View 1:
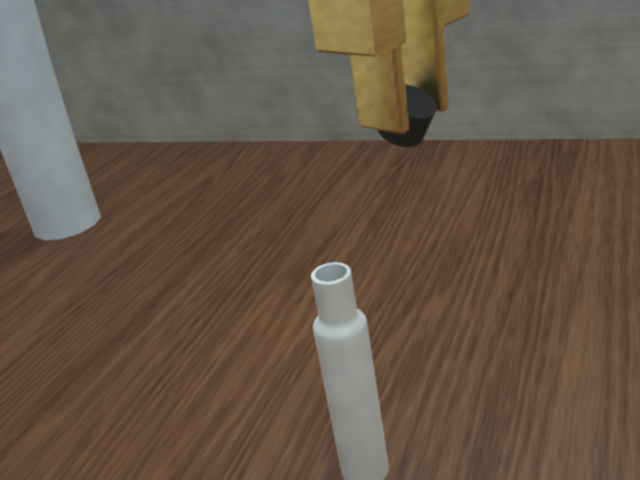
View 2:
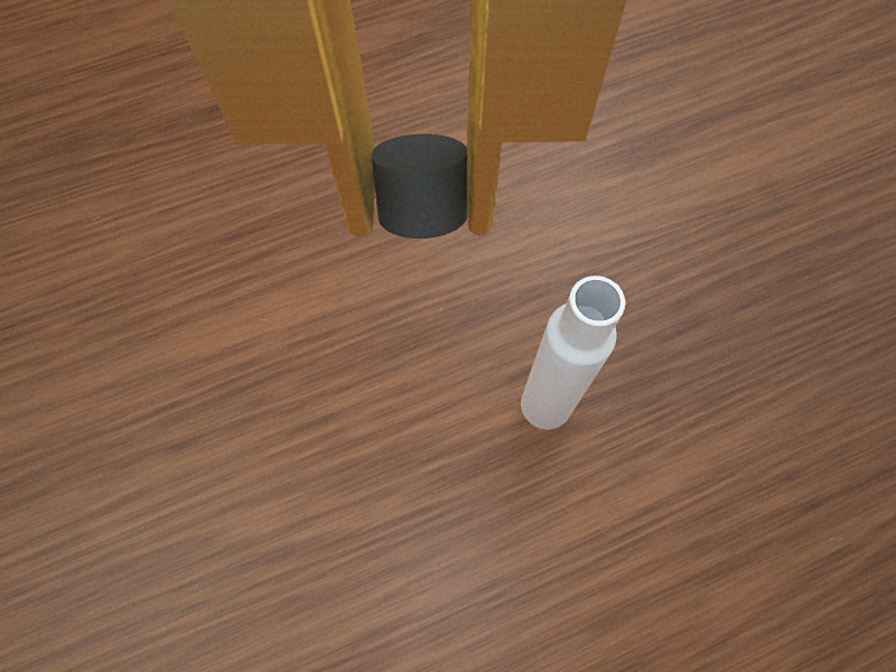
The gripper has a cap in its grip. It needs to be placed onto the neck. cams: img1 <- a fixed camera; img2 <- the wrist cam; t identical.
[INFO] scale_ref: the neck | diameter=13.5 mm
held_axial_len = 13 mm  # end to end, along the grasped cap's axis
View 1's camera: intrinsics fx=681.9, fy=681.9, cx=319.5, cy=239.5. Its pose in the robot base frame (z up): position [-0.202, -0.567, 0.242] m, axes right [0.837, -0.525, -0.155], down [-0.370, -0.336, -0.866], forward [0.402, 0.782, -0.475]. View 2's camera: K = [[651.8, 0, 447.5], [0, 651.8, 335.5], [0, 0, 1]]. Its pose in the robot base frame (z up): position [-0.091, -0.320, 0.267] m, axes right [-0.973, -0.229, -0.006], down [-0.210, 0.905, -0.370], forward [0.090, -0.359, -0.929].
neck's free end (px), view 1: (330, 272)
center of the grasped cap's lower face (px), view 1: (399, 130)
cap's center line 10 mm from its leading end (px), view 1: (409, 108)
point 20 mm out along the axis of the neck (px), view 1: (321, 220)
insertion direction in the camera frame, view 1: [0.15, 0.87, 0.48]
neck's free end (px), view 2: (597, 300)
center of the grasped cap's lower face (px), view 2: (423, 216)
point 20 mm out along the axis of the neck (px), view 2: (617, 260)
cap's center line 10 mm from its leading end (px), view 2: (420, 167)
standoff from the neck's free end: 36 mm
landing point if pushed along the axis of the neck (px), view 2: (429, 296)
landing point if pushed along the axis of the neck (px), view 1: (409, 222)

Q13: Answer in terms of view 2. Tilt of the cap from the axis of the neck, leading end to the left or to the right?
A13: right

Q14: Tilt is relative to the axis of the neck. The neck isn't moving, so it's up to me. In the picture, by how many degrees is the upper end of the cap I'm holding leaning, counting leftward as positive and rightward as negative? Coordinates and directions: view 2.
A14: 7°

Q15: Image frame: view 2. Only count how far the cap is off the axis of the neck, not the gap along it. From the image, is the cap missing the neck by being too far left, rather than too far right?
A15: Yes

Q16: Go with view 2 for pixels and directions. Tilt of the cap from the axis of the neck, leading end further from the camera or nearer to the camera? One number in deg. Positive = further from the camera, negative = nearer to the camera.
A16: -29

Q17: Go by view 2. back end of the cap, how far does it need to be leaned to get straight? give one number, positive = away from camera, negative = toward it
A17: -29°
